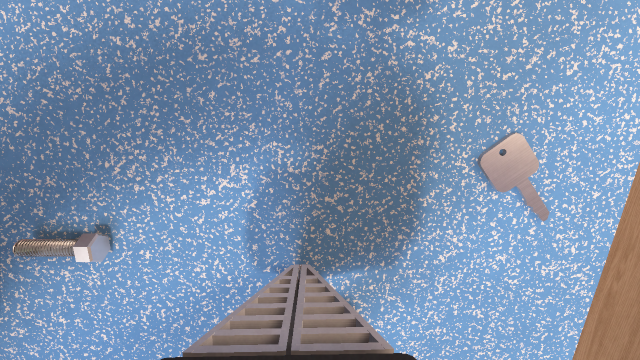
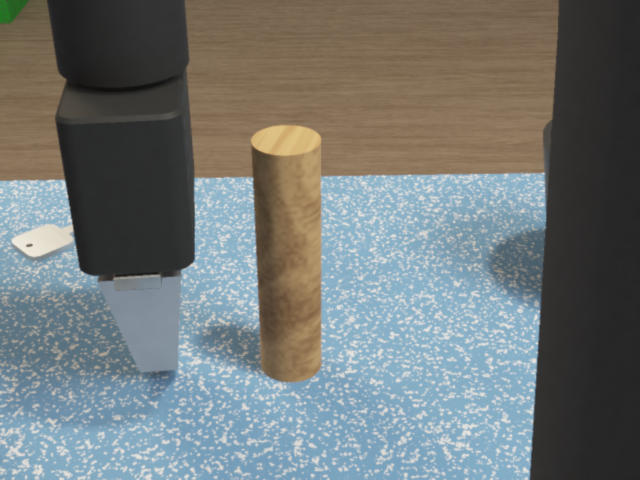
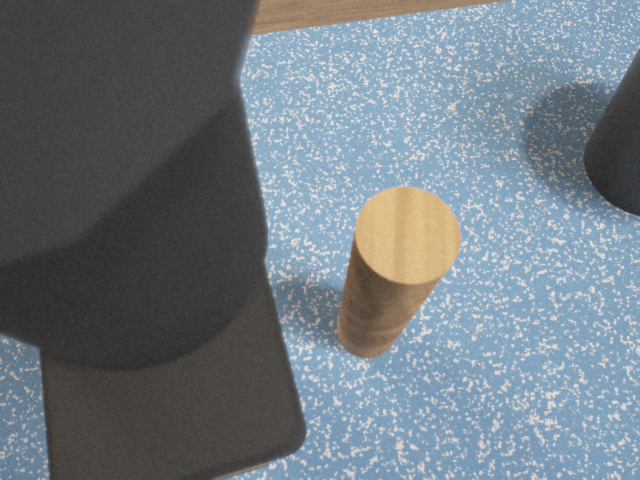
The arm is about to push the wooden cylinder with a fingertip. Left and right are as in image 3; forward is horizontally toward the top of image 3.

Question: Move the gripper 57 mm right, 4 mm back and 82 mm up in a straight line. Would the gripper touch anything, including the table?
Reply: Yes
